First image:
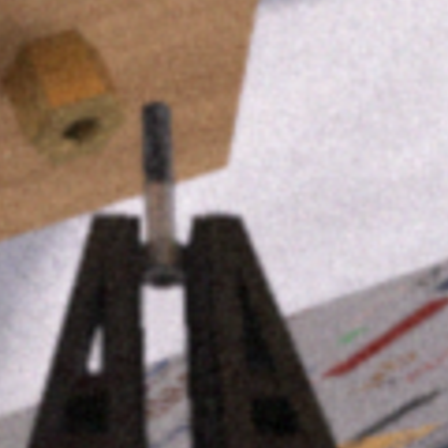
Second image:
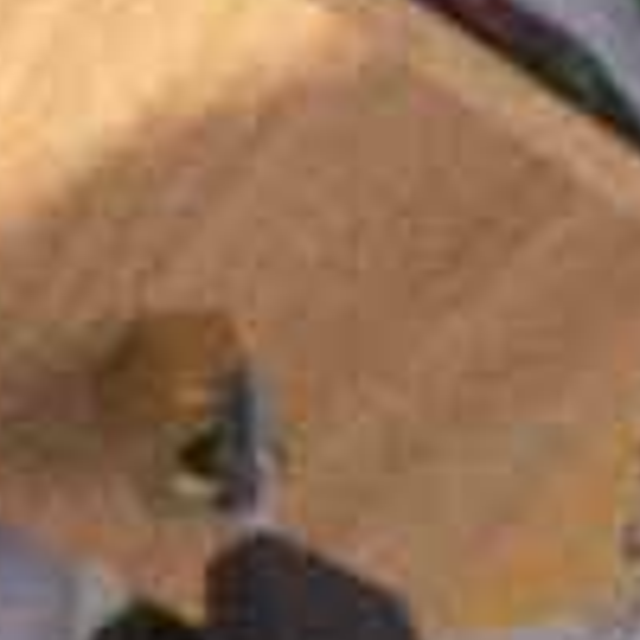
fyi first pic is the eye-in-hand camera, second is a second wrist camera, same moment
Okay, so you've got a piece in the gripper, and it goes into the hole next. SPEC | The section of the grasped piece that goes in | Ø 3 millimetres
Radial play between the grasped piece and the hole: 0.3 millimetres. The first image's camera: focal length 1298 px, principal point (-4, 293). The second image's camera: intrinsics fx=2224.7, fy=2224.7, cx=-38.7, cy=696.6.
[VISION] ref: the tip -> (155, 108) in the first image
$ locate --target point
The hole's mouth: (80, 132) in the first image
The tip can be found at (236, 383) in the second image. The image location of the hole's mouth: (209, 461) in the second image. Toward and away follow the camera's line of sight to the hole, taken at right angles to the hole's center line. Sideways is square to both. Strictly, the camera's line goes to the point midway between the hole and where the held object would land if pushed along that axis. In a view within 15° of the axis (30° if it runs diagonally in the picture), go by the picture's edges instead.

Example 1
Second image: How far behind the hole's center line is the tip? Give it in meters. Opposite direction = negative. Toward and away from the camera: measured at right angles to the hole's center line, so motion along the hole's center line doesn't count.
-0.0073

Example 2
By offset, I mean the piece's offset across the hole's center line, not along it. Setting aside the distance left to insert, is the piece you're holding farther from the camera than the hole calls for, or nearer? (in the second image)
Nearer

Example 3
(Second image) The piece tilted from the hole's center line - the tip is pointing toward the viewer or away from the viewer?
Toward

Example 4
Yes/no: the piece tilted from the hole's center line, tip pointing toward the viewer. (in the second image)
Yes

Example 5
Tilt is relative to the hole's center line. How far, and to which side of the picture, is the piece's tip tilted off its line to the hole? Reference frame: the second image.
17.5° to the right

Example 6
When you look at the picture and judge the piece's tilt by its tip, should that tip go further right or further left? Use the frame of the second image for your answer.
The tip should go further left.
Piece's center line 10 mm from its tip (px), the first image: (159, 195)
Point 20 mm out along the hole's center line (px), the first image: (157, 295)
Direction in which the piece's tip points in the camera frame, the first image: [0.03, -0.87, 0.49]
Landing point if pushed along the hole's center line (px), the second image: (221, 351)
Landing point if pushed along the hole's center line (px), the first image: (143, 85)
